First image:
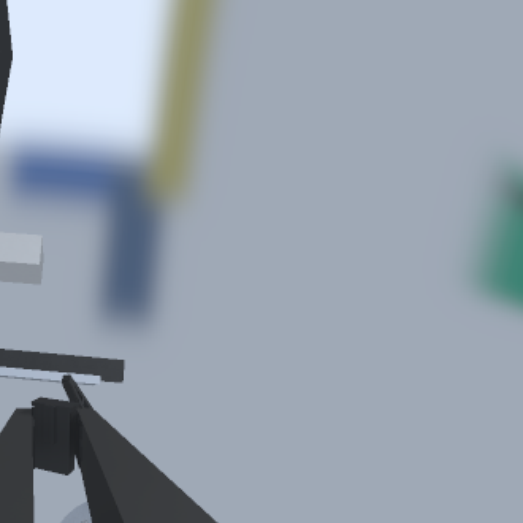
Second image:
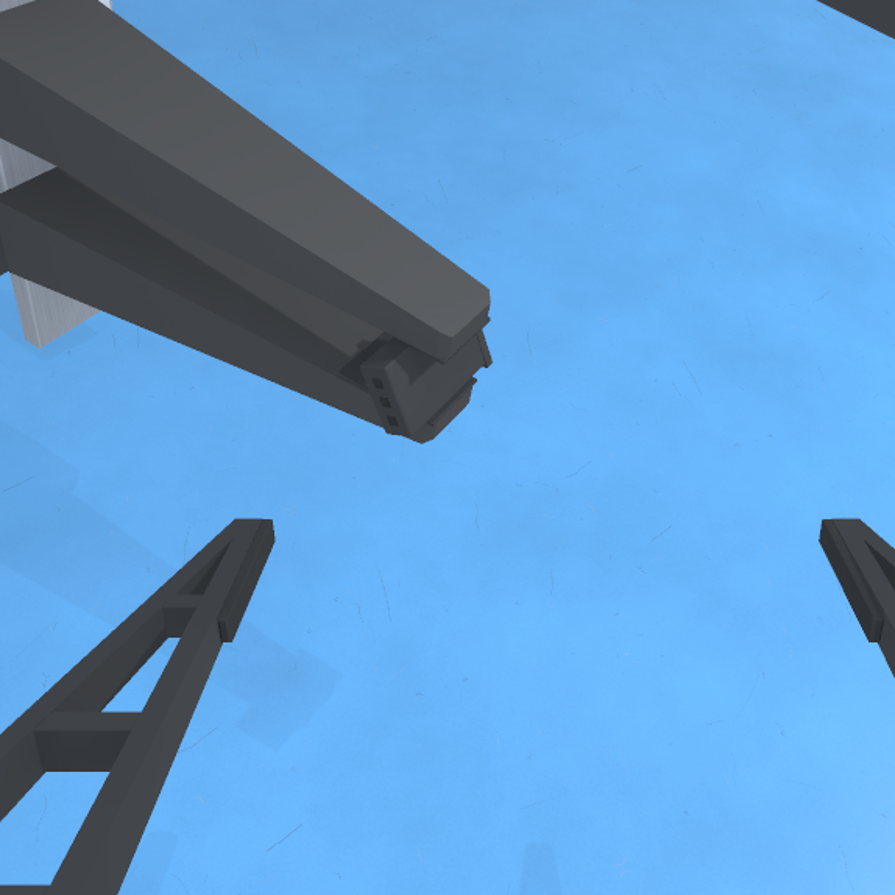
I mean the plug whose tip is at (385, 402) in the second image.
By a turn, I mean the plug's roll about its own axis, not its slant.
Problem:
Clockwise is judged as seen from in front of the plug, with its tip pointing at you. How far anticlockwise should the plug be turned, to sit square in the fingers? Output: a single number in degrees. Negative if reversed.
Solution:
-30
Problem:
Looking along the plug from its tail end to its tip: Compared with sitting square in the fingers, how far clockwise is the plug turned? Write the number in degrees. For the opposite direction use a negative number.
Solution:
30
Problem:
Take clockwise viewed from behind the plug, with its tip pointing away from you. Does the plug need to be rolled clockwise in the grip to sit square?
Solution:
no
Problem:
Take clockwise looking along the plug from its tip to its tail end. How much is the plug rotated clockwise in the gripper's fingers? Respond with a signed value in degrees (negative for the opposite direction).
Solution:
-30
